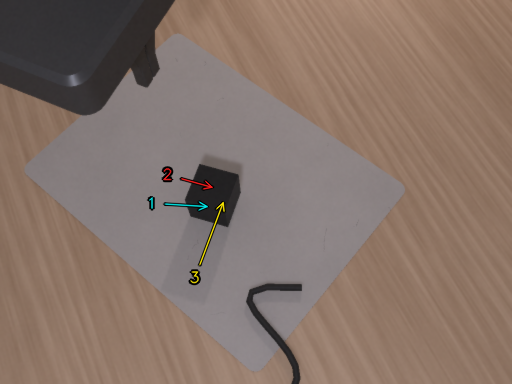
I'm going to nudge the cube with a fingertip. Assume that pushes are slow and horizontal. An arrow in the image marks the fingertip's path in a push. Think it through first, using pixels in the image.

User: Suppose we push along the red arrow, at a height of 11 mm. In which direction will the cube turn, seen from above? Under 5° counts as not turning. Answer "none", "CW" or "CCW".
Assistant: Center of mass: [213, 195]
Path: [181, 178] to [212, 187]
Looking along the push, its line passes 10 mm left of the center of mass.
Pushing on the left turns it clockwise.
Answer: CW
